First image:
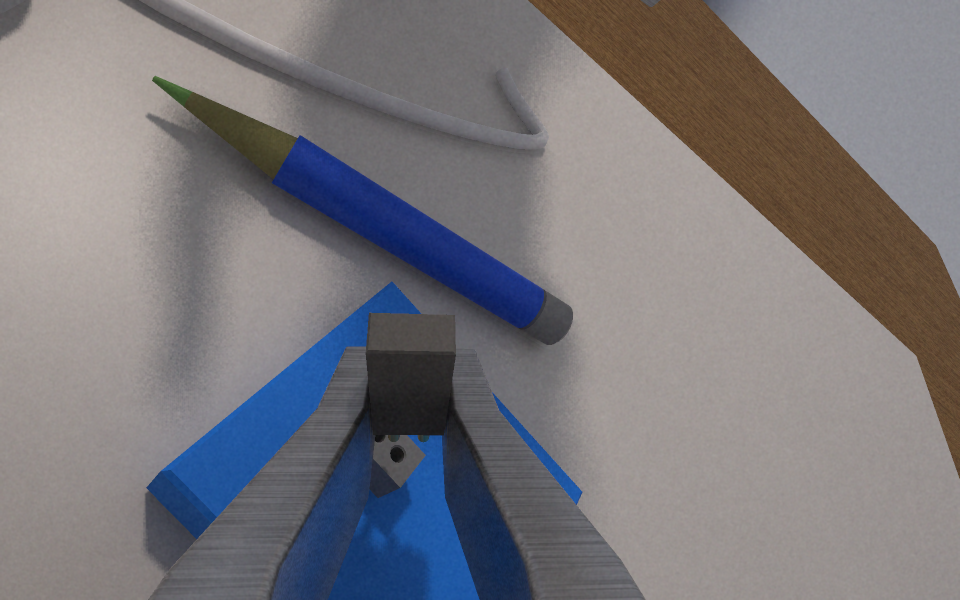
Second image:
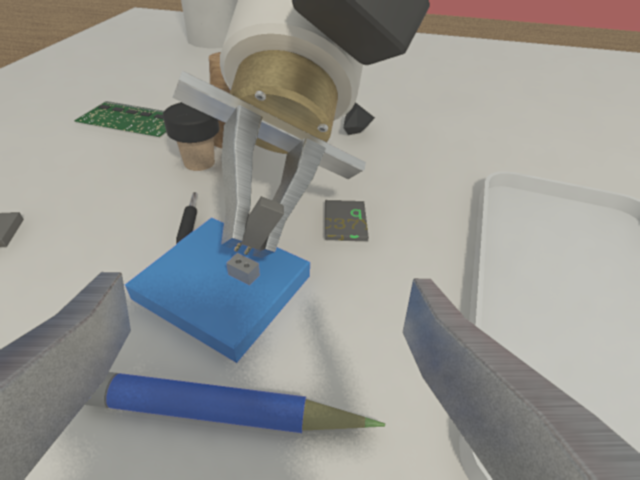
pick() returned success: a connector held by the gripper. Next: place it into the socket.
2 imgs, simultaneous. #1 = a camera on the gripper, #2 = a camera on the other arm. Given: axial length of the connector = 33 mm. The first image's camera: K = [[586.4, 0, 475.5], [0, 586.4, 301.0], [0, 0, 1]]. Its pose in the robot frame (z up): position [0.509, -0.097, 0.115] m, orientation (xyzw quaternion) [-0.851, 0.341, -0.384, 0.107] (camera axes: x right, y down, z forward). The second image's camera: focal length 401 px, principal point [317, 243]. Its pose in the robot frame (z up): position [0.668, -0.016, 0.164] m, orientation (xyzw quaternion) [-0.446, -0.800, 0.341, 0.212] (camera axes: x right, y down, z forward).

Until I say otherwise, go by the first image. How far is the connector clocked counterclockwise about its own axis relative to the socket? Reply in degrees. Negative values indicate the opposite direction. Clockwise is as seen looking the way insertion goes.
37

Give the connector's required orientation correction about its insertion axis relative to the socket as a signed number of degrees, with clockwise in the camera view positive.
37°
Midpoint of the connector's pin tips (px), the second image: [240, 251]
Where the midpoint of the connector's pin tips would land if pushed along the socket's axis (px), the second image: [242, 262]
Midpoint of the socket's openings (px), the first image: [388, 444]
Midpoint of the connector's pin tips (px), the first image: [408, 436]

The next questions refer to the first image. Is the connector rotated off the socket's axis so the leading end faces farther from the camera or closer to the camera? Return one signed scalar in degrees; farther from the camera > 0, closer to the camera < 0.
23
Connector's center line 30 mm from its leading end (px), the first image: [411, 346]
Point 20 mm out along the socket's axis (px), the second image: [238, 232]
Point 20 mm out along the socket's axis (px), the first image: [449, 409]
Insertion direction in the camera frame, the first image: [-0.58, 0.44, 0.68]
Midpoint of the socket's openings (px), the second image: [242, 263]

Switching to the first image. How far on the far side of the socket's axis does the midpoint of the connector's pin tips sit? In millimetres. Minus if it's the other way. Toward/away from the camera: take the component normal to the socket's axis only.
-0.3
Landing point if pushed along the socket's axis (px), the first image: [389, 447]
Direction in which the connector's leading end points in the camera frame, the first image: [-0.10, 0.58, 0.81]

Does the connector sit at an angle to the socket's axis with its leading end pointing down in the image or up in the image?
Down

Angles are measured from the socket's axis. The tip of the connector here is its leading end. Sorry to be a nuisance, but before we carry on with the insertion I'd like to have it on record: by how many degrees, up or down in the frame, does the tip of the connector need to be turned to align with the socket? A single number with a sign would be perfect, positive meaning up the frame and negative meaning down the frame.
+20°
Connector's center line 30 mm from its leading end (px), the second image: [269, 210]

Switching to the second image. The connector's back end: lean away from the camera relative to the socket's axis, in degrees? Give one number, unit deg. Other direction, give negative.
-8

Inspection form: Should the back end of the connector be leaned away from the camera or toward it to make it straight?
The back end should be leaned 8° away from the camera.
